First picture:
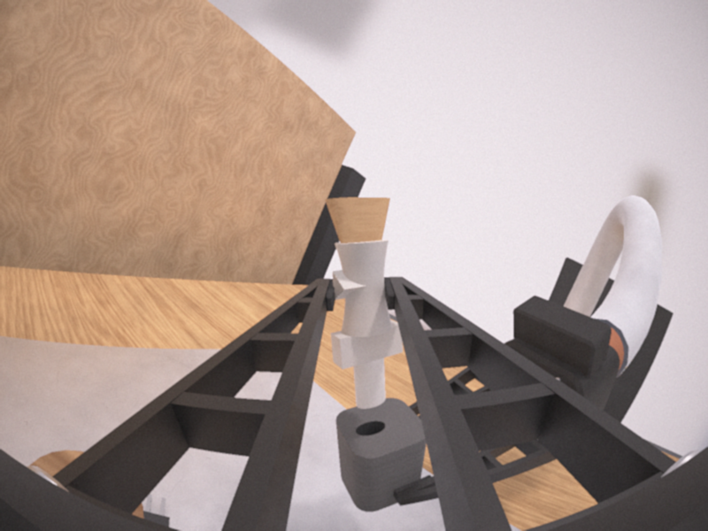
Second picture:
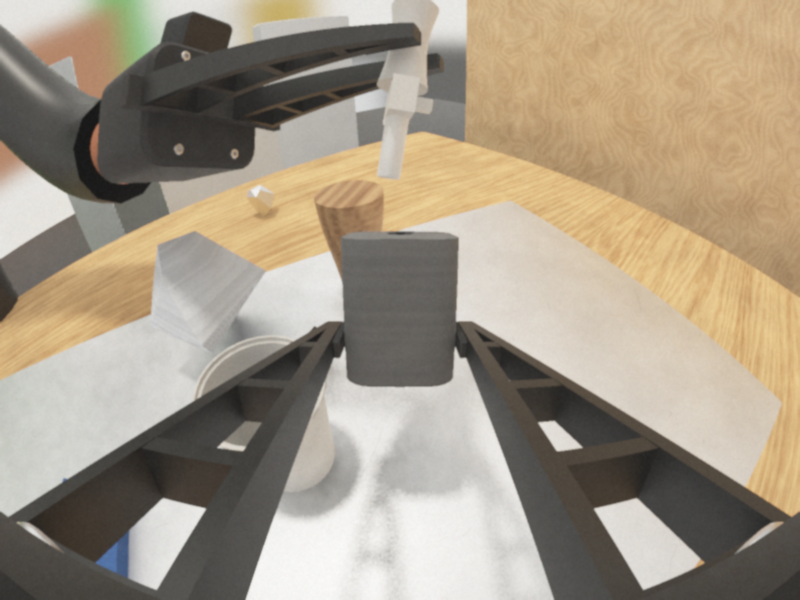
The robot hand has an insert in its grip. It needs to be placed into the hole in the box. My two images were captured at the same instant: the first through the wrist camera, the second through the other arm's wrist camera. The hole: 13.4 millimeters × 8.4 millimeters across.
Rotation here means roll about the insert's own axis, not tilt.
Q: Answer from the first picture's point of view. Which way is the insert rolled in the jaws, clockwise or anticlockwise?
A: Anticlockwise
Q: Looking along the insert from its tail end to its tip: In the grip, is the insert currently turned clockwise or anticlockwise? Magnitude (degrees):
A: Anticlockwise, 29°
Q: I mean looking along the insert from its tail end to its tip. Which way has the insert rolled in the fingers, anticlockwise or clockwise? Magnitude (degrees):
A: Anticlockwise, 29°
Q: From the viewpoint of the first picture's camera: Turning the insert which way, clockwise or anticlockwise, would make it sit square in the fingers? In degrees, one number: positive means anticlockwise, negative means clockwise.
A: -29
